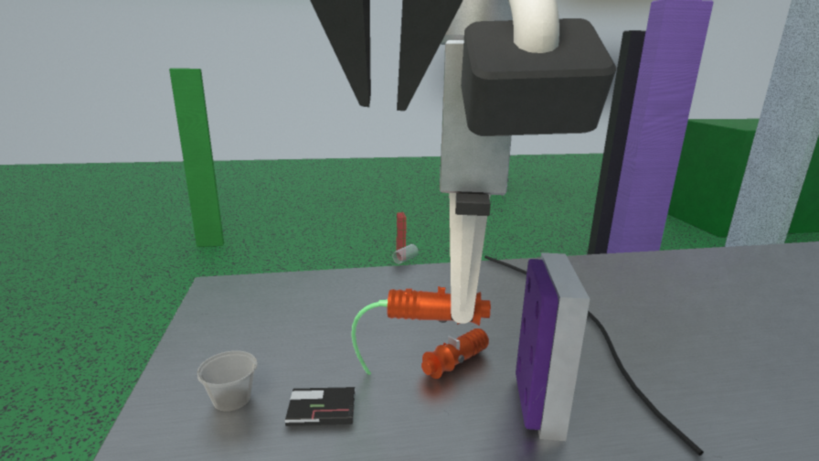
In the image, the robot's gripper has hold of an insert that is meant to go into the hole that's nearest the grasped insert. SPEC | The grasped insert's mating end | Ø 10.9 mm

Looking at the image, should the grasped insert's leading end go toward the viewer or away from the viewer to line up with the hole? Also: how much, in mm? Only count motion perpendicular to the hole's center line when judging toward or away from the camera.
Unclear from this view: somewhere between 16.0 mm toward and 2.0 mm toward. A closer look or another angle would help.
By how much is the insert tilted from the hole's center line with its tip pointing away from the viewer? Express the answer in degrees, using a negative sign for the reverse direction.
0
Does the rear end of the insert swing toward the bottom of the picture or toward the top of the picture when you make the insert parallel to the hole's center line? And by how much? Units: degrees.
0 degrees
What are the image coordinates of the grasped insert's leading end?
(489, 309)
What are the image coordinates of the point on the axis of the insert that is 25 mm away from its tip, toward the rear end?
(448, 306)
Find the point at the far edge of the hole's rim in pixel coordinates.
(535, 310)
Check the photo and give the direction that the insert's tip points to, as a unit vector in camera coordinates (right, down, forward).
[1.00, 0.05, -0.08]
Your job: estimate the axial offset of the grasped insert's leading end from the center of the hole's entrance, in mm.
27.0
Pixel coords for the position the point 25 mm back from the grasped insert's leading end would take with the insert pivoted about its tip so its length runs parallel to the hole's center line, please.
(448, 306)
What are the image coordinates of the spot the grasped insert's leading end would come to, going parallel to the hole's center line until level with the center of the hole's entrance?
(535, 312)
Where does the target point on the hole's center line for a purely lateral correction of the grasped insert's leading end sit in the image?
(490, 307)
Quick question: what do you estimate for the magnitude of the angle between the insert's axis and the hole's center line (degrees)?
1
